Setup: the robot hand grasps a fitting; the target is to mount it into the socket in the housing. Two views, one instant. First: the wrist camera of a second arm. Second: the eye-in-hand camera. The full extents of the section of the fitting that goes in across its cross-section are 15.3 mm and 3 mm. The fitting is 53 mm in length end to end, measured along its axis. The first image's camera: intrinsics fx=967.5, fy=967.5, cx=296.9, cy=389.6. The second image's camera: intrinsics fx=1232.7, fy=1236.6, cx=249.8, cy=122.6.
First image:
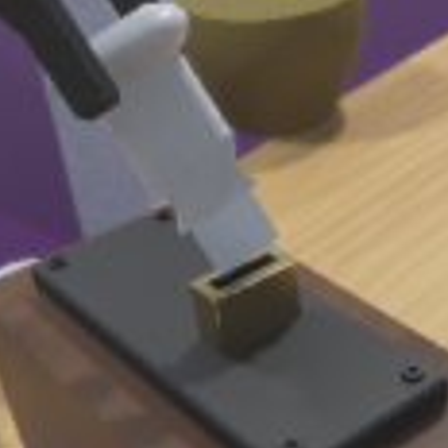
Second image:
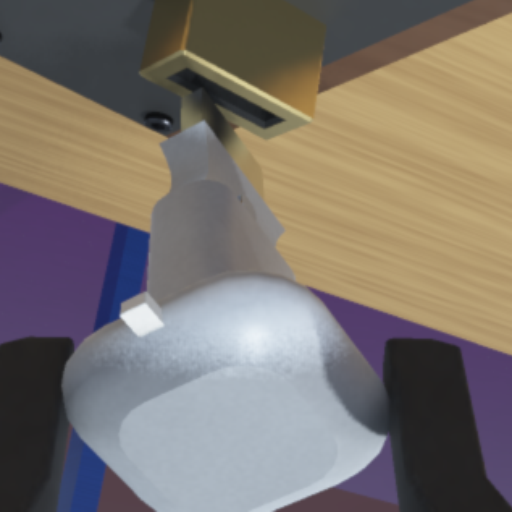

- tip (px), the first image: [249, 256]
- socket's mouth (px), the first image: [243, 271]
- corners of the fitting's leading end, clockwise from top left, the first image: [220, 274], [276, 236], [278, 238], [222, 275]
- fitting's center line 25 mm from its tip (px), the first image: [185, 155]
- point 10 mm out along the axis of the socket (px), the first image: [237, 231]
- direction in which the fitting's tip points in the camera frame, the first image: [0.52, 0.79, 0.34]
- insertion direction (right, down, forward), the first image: [0.08, 0.77, 0.64]
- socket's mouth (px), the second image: [227, 99]
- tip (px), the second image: [222, 132]
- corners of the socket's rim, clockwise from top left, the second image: [172, 78], [187, 71], [279, 119], [263, 126]
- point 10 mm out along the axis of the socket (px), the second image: [214, 168]
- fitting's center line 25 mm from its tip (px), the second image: [225, 256]
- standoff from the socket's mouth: 3.9 mm
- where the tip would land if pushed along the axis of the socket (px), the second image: [227, 106]
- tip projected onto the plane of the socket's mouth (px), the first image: [251, 271]

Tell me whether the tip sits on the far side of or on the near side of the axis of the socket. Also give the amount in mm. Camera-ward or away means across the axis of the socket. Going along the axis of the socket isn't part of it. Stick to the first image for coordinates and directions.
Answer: 0.6 mm to the near side

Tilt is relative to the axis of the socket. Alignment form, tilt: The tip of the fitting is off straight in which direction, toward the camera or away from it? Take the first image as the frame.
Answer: The tip is off straight by 19° toward the camera.

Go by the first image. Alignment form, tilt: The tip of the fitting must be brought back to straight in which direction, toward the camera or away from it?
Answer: The tip must be brought back 19° away from the camera.

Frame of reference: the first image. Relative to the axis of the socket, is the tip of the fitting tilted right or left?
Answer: right

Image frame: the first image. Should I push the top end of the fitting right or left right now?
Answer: Right

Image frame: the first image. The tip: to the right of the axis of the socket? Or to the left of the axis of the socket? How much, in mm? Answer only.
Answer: 1.8 mm right

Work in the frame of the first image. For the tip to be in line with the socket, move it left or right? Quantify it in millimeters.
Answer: 1.8 mm left

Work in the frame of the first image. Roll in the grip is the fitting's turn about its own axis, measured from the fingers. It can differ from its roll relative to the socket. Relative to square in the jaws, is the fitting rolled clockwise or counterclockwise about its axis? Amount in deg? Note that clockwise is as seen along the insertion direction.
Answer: 31° counterclockwise

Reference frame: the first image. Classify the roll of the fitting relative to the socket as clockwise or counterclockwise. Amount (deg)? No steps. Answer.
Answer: 18° clockwise

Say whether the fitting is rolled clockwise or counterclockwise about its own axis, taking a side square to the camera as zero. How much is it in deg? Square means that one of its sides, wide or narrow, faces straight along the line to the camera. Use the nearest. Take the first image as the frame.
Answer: 6° counterclockwise

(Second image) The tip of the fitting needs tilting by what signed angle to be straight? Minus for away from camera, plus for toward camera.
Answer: +30°
